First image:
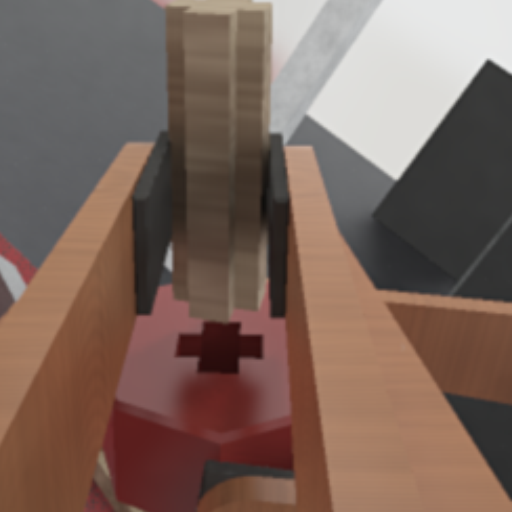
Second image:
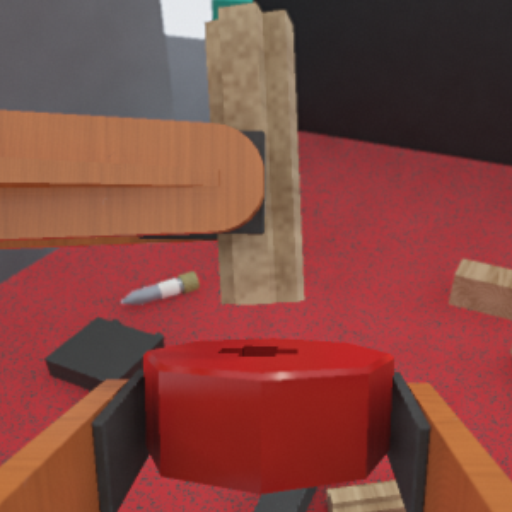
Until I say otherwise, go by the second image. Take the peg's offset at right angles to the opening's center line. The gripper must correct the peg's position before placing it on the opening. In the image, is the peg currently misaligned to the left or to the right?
To the right

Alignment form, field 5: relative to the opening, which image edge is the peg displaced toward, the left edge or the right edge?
Right edge

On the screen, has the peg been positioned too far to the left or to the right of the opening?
It has been positioned too far to the right.

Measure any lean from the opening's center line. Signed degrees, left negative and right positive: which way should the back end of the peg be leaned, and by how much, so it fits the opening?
+3°

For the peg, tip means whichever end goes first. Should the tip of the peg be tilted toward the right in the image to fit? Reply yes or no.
no

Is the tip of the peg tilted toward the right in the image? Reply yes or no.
yes
